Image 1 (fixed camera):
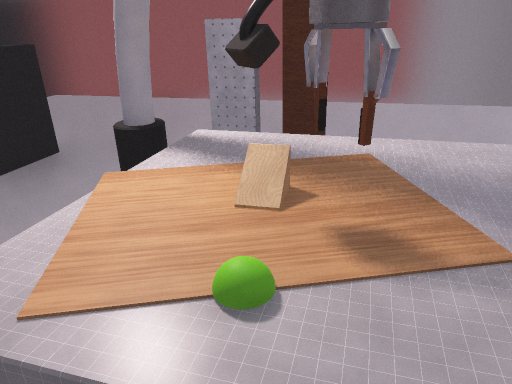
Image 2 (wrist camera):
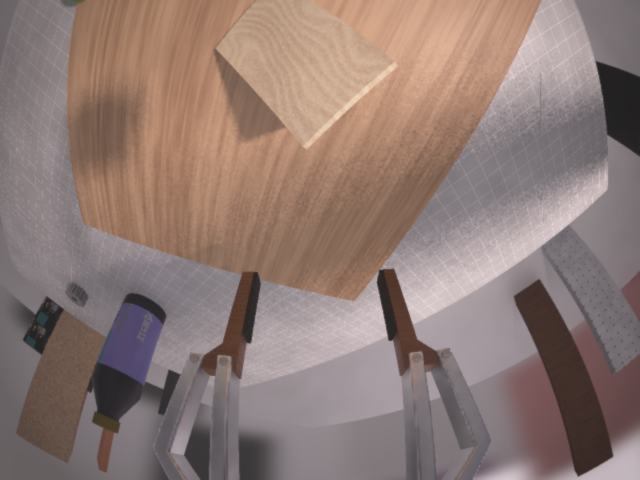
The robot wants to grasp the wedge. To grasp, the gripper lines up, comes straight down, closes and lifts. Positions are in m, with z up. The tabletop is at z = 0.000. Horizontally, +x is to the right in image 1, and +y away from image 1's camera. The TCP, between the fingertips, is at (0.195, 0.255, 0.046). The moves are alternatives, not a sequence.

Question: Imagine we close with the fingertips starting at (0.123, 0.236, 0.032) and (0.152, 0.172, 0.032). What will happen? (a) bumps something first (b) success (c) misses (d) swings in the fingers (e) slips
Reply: e

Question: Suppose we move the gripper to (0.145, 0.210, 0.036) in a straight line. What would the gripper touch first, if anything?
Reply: Nothing

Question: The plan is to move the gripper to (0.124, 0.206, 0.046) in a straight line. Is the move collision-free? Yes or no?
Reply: Yes

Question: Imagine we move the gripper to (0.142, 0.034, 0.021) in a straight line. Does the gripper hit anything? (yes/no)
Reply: no
